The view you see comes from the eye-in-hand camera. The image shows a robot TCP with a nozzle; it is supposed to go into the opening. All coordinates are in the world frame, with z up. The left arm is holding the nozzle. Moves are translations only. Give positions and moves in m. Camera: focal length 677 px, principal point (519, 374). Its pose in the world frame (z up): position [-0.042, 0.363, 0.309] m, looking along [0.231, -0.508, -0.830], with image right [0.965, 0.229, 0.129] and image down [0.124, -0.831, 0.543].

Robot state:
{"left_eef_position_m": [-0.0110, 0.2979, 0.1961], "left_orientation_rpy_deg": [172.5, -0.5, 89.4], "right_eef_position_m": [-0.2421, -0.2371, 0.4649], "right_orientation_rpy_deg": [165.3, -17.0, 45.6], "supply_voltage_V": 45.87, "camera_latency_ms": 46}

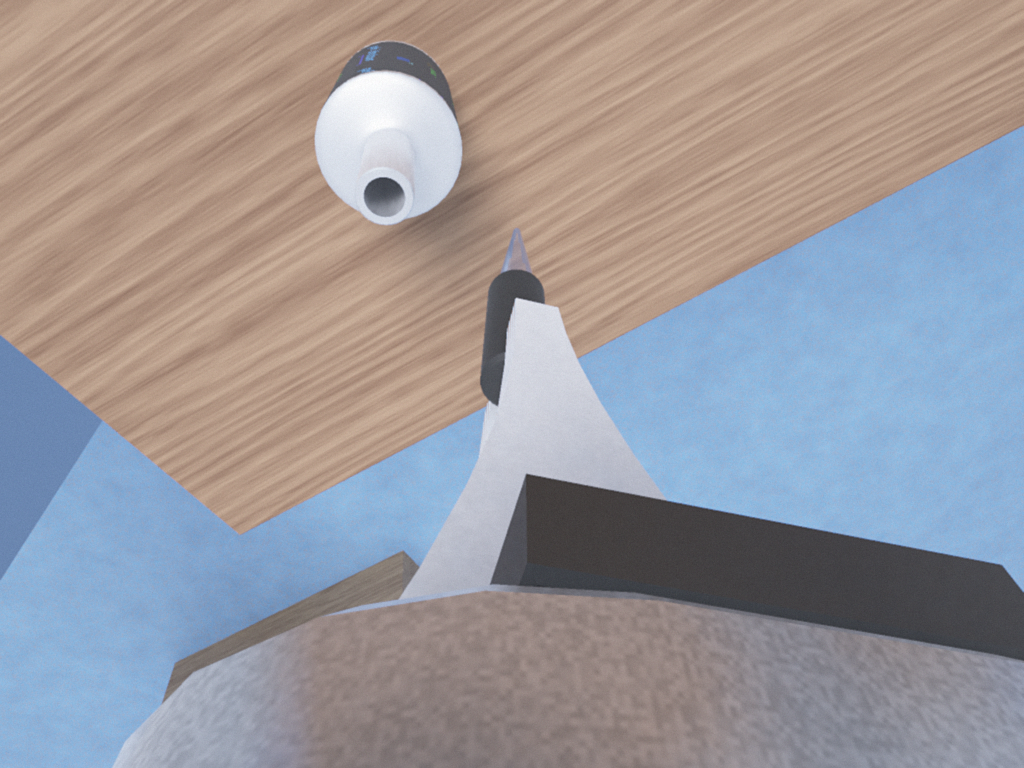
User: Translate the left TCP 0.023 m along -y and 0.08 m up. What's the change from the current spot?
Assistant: [0.0000, -0.0230, 0.0800]
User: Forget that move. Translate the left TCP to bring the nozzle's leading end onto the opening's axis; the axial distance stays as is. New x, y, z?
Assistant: [-0.0492, 0.3007, 0.1961]
